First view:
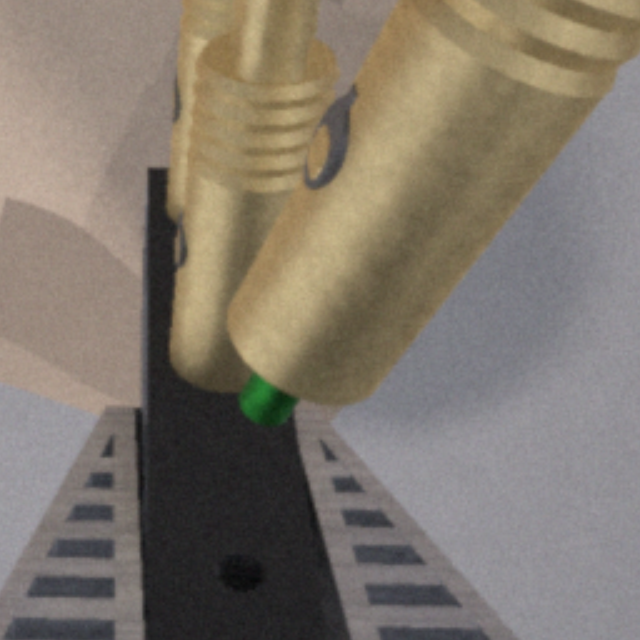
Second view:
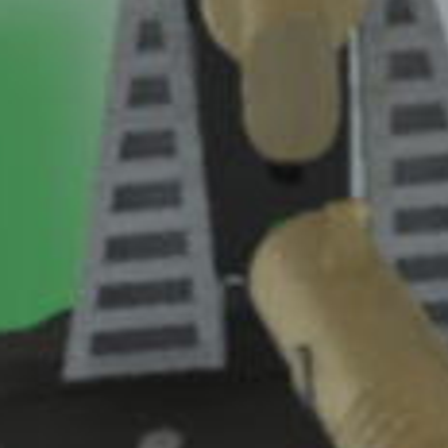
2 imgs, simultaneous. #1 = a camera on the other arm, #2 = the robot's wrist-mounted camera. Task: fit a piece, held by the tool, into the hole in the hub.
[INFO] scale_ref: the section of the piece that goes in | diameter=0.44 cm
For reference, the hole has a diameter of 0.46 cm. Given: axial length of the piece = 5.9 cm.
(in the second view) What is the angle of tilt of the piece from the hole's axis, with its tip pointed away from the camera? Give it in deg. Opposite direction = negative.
-3
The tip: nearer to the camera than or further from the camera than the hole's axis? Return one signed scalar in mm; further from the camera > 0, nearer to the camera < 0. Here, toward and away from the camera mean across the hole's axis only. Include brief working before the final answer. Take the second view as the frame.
The second view: tip at x=287, y=232, hole at x=287, y=167
The first view: tip at x=262, y=407, hole at x=241, y=572
Let g be the gap along the axis, d the offset away from the second view's camera, and s the offset to the right in the second view
s ≈ -0.4 mm
In the second view it looks 6.1 mm out along the axis: 0.46 g + 0.89 d = 6.1
In the first view it looks 13.6 mm out along the axis: 0.63 g - 0.76 d + 0.18 s = 13.6
Solving: g = 18.5 mm, d = -2.7 mm
Final answer: -2.7
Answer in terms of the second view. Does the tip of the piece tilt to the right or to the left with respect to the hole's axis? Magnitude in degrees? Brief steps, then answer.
Tip at x=287, y=232
30 mm back along its center line: x=400, y=408
If it were straight, that would be at x=299, y=409
The difference has a component of 101.4 px to the right
At about 11.58 px/mm, that's 101.4 / 11.58 = 8.8 mm
Its back end leans asin(8.8 / 30) = 17° that way, so its tip points to the left
Final answer: 17 degrees left
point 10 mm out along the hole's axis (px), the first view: x=255, y=501
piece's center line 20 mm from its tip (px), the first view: x=394, y=206
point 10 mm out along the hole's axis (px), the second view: x=290, y=212
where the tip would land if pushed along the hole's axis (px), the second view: x=282, y=145
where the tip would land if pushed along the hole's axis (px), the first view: x=234, y=550
